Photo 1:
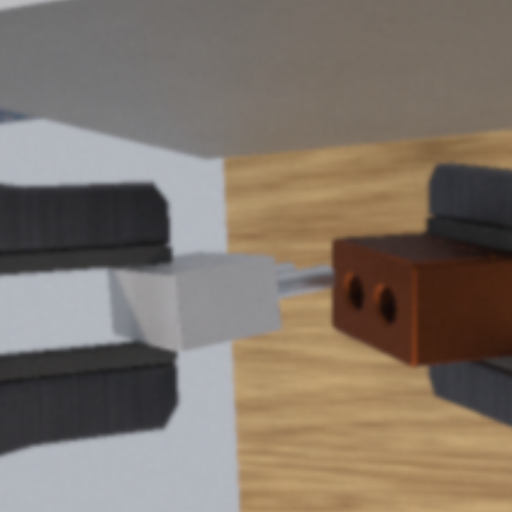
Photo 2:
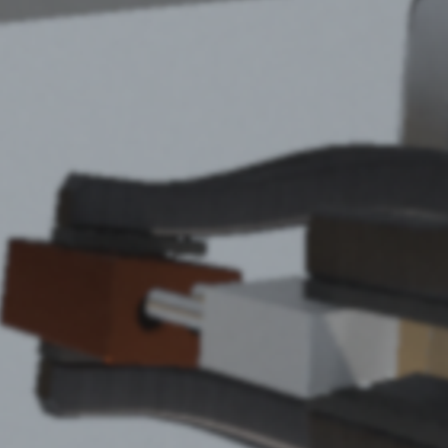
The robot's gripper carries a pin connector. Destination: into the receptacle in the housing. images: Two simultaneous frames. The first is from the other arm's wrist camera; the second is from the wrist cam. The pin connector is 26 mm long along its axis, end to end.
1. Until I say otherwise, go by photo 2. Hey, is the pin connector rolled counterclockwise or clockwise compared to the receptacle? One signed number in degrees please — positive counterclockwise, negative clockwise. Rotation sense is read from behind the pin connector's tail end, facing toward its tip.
7
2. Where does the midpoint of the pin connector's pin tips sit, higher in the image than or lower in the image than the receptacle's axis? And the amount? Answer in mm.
higher, 1.9 mm
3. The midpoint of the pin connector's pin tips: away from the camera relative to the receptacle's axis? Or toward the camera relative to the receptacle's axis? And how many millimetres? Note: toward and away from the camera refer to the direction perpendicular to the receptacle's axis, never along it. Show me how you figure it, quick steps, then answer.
Photo 2: tip at (177, 299), receptacle at (178, 314)
Photo 1: tip at (308, 275), receptacle at (368, 298)
Let g be the gap along the axis, d the offset away from photo 2's camera, and s the offset downward in photo 2
s ≈ -1.9 mm
In photo 2 it looks -0.4 mm out along the axis: 0.61 g + 0.79 d + 0.01 s = -0.4
In photo 1 it looks 7.7 mm out along the axis: 0.87 g - 0.46 d + 0.19 s = 7.7
Solving: g = 6.4 mm, d = -5.4 mm
=> toward, 5.4 mm
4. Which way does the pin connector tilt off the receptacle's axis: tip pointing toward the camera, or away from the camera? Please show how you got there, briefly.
If it were straight, the pin connector would be seen about 38° from end-on
It's seen about 49° from end-on
Its tail end leans 49 - 38 = 11° away from the camera, so its tip points toward the camera
=> toward
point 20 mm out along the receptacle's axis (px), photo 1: (230, 310)
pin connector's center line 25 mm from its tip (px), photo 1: (149, 305)
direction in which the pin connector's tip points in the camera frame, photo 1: [0.85, -0.04, 0.52]
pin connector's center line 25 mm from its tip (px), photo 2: (346, 344)
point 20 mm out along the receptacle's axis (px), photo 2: (280, 341)
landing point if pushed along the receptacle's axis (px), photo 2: (147, 292)
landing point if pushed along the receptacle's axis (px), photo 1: (349, 271)
